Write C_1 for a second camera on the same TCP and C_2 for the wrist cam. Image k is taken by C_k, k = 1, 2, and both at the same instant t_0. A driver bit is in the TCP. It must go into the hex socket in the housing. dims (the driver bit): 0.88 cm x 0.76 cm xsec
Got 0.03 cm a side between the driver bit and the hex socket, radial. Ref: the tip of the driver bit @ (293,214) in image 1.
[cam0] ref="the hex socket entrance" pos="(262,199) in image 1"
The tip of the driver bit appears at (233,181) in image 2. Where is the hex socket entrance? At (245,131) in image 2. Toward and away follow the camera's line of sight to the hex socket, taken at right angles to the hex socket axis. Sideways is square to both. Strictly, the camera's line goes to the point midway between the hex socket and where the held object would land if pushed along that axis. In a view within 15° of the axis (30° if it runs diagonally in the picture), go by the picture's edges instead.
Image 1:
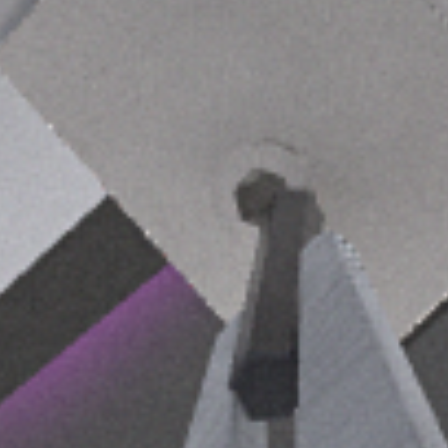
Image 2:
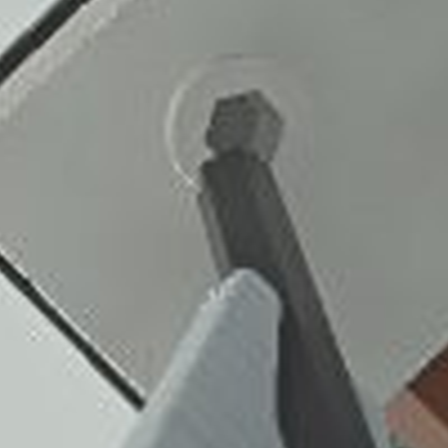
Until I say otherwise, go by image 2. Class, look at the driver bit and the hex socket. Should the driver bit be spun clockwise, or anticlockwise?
clockwise
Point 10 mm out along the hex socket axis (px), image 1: (239,209)
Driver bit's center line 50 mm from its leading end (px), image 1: (277,334)
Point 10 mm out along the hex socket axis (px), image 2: (270,141)
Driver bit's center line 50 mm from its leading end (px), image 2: (307,409)
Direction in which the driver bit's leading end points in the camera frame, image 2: [-0.16, -0.43, 0.89]
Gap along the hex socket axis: 1.9 mm
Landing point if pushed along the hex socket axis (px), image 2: (228,179)
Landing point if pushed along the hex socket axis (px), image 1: (297,212)
